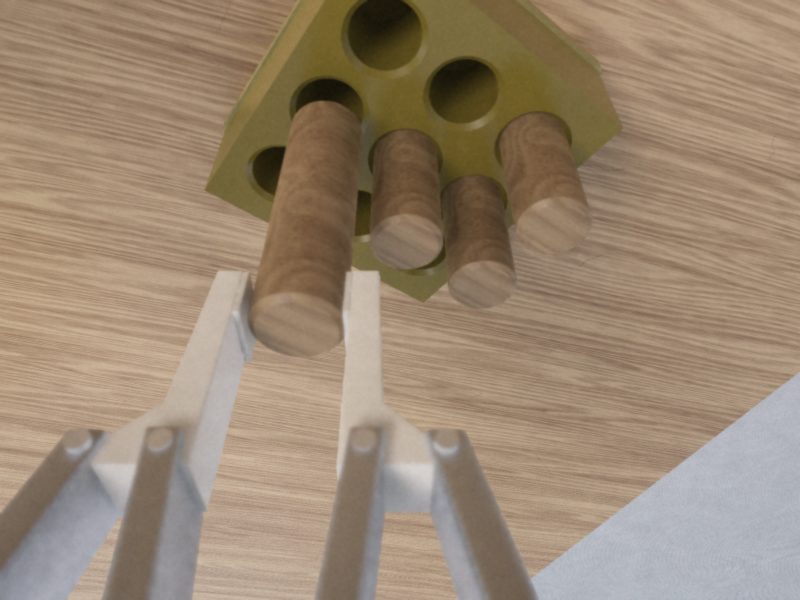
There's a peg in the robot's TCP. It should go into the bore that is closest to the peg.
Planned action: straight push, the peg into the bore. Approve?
Yes. It's lined up and straight, so push it straight in.

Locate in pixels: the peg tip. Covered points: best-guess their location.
(327, 130)

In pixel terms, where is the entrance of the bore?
(329, 113)

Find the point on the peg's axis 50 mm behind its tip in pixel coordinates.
(312, 227)

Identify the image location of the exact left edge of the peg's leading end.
(296, 124)

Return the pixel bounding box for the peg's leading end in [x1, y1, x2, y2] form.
[296, 102, 357, 156]

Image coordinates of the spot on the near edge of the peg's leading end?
(331, 103)

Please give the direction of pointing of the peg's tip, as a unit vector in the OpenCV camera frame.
[0.00, -0.73, 0.68]

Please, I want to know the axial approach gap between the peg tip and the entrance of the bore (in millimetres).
10.9 mm

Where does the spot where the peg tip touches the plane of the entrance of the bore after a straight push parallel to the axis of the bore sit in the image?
(329, 113)

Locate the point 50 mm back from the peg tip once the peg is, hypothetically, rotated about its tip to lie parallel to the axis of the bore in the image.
(313, 227)

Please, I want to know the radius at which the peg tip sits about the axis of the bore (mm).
0.1 mm
